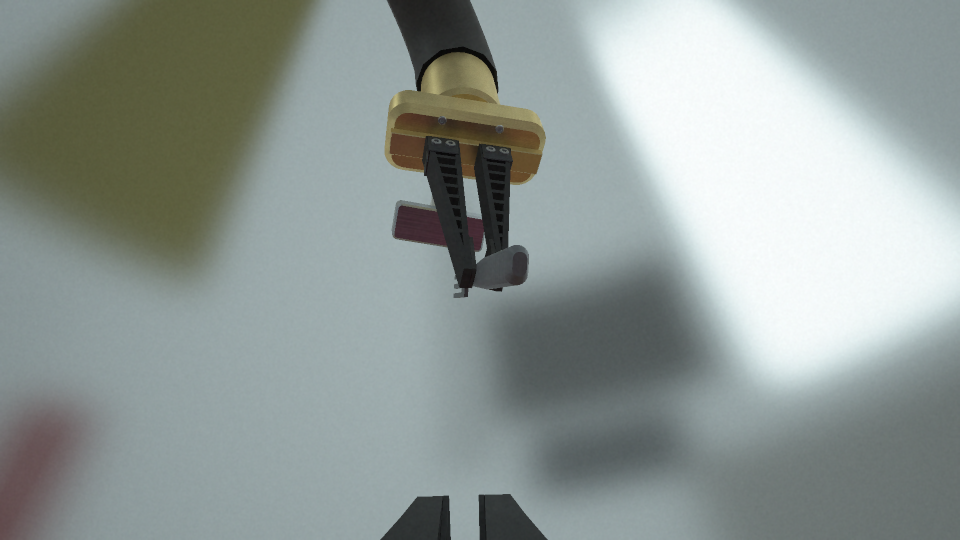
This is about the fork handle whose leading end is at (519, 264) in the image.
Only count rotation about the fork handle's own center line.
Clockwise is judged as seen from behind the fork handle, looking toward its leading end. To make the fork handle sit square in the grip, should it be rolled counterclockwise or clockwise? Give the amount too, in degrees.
counterclockwise, 1.2 degrees
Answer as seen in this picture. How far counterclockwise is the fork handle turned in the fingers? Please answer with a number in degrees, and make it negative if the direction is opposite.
1.2
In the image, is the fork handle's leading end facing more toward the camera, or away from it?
toward
